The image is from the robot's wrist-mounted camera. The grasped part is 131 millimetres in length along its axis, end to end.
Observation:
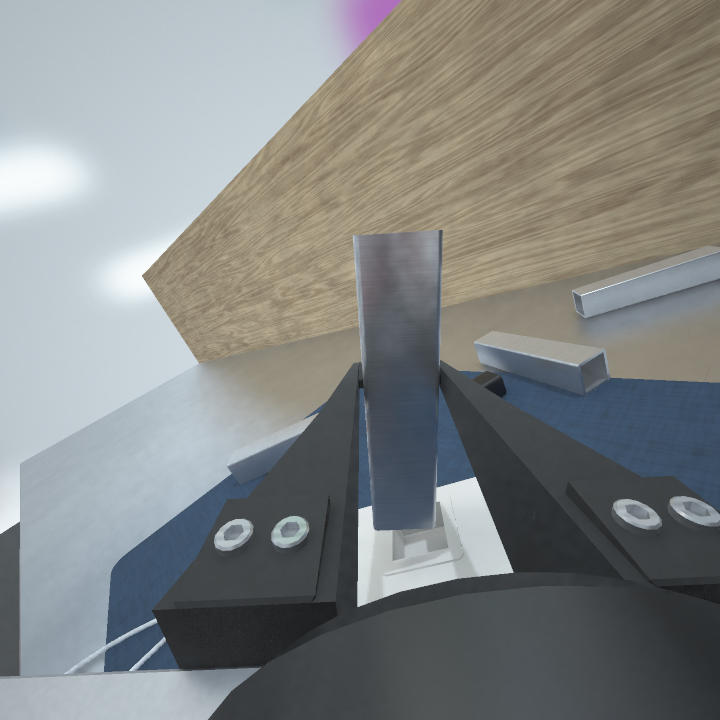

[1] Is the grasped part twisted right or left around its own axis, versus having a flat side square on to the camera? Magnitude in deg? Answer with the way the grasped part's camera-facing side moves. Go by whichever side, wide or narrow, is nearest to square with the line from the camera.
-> Right, 4.7 deg
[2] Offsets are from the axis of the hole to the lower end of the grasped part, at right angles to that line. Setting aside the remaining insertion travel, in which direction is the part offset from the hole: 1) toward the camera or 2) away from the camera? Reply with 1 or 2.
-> 1
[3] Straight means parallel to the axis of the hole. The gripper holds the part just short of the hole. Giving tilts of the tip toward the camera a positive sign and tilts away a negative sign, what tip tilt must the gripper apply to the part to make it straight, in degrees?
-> +6.2°
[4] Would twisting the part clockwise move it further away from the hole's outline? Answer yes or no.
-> No
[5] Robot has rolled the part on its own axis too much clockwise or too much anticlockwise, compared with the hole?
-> anticlockwise
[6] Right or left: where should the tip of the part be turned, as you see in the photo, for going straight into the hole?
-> right
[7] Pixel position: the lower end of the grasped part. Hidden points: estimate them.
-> [401, 504]
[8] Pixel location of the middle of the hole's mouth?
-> [417, 529]
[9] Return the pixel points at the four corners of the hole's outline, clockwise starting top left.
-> [392, 513], [439, 501], [448, 547], [392, 560]
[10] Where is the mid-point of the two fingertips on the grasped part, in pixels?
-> [395, 363]
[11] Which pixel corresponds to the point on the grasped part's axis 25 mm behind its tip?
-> [400, 465]
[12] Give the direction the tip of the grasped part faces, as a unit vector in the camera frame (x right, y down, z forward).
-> [0.06, 0.93, 0.36]
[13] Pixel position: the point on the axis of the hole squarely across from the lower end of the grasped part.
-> [401, 496]
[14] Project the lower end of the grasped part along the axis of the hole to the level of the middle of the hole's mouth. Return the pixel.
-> [418, 537]
